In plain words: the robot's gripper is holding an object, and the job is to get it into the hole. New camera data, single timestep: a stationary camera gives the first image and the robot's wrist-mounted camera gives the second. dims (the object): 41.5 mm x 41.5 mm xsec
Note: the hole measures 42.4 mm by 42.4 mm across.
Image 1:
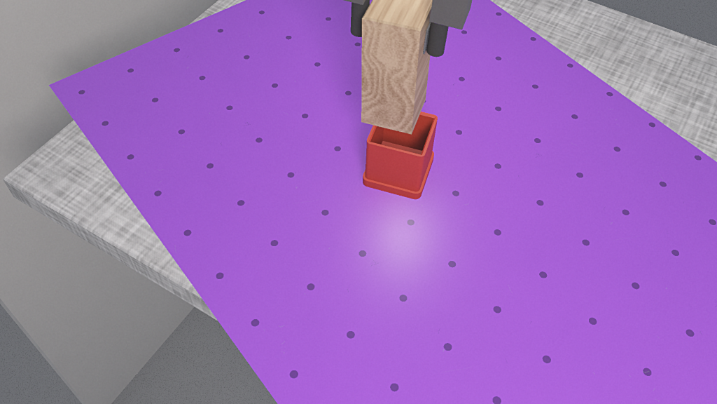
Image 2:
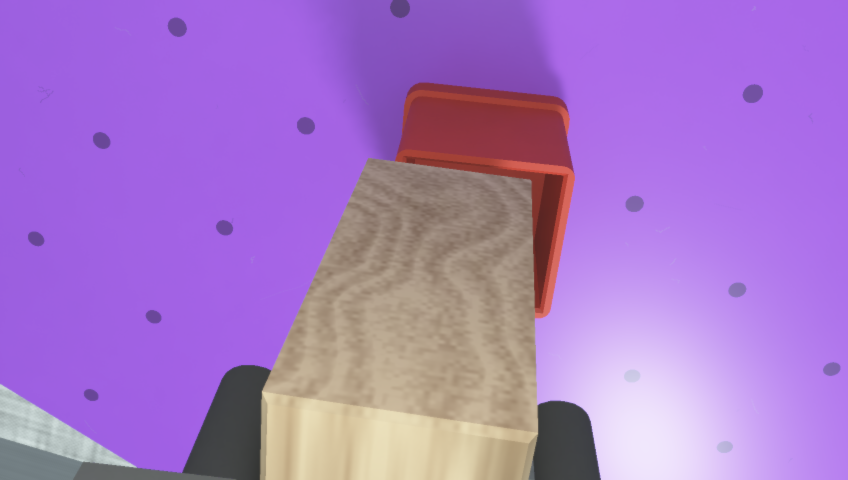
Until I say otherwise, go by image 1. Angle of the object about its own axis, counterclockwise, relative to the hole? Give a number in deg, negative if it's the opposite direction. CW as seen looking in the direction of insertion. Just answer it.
-1
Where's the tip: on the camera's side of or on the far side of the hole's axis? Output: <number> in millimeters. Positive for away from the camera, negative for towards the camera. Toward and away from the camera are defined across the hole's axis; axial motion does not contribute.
6.5
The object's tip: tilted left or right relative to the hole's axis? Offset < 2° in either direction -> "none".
none
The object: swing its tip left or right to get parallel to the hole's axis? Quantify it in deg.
Left, 1°
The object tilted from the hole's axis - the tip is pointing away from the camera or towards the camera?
Towards
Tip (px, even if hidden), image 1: (393, 111)
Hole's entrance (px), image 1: (402, 128)
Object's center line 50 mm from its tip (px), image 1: (396, 63)
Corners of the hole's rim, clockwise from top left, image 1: (385, 105), (434, 117), (421, 153), (370, 140)
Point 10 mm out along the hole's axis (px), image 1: (403, 120)
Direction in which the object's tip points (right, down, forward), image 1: [0.00, 0.63, 0.78]
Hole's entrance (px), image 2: (475, 237)
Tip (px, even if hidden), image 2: (440, 239)
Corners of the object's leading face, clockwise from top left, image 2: (373, 161), (525, 181), (503, 312), (362, 292)
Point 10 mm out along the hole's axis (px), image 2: (475, 255)
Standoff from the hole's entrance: 12.0 mm
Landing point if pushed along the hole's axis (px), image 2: (443, 219)
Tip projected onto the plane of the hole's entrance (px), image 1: (393, 122)
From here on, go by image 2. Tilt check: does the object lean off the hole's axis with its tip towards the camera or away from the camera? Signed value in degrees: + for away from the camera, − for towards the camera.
1
